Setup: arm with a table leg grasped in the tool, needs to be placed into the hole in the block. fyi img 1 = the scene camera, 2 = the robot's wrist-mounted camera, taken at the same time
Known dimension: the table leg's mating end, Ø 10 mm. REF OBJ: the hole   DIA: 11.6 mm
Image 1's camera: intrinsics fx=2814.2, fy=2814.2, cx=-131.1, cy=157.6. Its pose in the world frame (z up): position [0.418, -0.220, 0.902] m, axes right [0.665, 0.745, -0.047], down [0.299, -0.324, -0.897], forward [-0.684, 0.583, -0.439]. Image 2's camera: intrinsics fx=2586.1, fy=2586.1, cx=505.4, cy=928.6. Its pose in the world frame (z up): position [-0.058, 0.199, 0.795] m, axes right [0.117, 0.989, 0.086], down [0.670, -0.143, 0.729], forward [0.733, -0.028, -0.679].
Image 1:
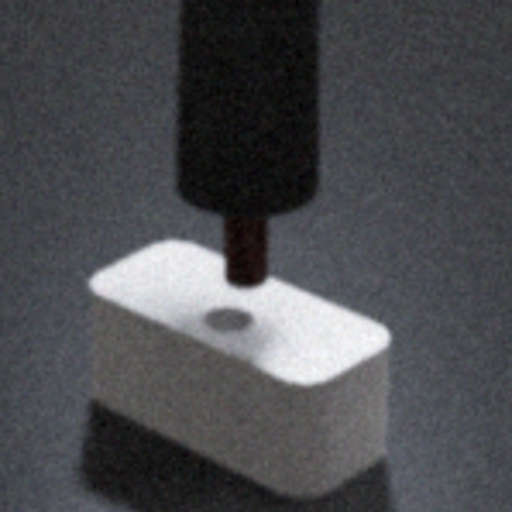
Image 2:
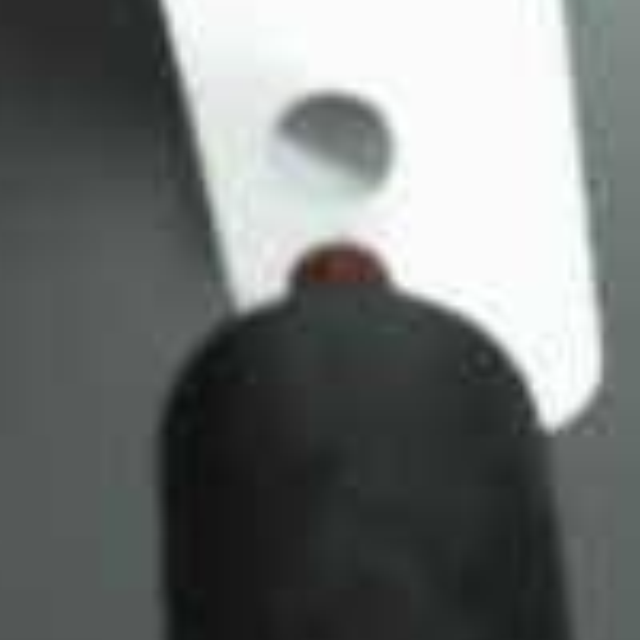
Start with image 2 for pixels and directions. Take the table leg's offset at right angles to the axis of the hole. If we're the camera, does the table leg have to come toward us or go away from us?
toward us
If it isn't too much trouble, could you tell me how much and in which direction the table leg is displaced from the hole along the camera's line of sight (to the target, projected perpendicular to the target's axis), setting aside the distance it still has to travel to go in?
6 mm away from the camera
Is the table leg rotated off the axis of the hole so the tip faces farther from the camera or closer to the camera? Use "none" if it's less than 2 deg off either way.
none
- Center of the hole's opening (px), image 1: [228, 319]
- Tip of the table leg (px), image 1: [245, 280]
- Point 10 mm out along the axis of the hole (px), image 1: [228, 279]
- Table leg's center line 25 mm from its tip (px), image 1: [246, 176]
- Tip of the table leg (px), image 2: [340, 286]
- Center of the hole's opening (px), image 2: [333, 149]
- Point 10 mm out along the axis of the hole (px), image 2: [338, 212]
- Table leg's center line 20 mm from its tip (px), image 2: [351, 428]
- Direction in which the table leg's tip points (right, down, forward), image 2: [-0.09, -0.73, 0.68]
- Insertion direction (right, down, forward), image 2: [-0.09, -0.73, 0.68]
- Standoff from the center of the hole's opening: 12 mm
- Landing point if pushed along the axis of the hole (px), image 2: [334, 208]
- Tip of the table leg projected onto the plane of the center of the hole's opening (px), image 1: [244, 329]
